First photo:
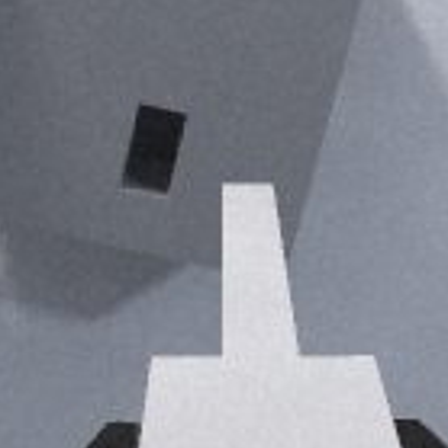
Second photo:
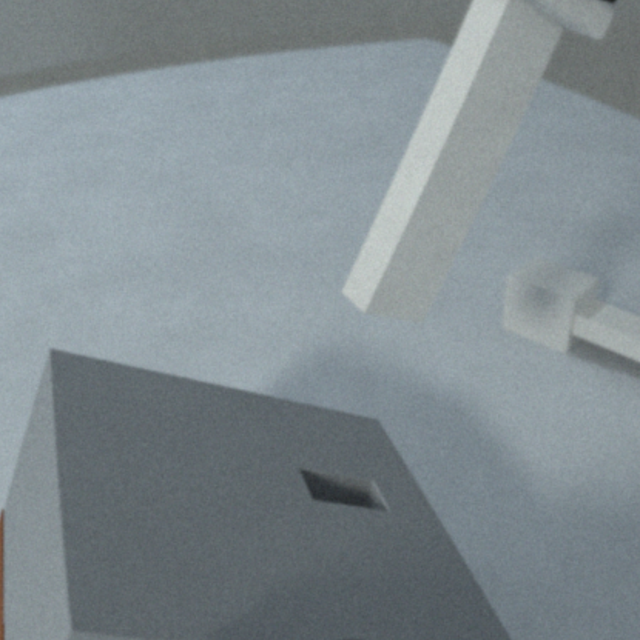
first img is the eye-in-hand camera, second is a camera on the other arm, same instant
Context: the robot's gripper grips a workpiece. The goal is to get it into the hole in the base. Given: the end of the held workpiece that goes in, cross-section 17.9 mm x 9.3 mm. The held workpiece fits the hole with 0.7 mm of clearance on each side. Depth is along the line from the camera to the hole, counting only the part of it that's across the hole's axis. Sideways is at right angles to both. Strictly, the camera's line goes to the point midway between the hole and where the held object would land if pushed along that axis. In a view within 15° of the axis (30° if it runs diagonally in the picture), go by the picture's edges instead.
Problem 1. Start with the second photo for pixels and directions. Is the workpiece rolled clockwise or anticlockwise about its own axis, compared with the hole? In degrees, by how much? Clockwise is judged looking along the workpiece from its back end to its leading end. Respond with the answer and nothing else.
14° anticlockwise
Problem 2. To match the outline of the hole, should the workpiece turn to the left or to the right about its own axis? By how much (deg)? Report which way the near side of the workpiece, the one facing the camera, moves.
14° left
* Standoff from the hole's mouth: 3.60 cm
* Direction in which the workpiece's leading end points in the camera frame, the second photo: [-0.35, 0.83, 0.44]
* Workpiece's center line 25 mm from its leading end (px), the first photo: (250, 284)
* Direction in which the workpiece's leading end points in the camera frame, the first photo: [0.00, -0.23, 0.97]
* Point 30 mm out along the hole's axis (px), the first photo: (143, 195)
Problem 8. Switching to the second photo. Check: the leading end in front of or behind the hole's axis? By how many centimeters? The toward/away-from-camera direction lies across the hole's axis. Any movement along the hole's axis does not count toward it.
1.66 cm behind
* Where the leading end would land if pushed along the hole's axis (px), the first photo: (242, 172)
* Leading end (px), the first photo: (246, 230)
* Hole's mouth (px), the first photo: (153, 151)
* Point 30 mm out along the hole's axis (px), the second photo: (405, 376)
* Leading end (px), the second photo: (382, 307)
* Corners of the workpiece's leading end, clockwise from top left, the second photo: (341, 292), (399, 302), (422, 323), (364, 313)
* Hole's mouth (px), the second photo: (344, 489)
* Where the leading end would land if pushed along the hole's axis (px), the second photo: (317, 437)
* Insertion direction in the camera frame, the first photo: [0.00, -0.23, 0.97]
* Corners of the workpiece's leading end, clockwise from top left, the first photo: (221, 184), (272, 184), (271, 274), (221, 274)
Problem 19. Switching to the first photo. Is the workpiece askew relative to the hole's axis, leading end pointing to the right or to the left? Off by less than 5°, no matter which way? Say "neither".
neither
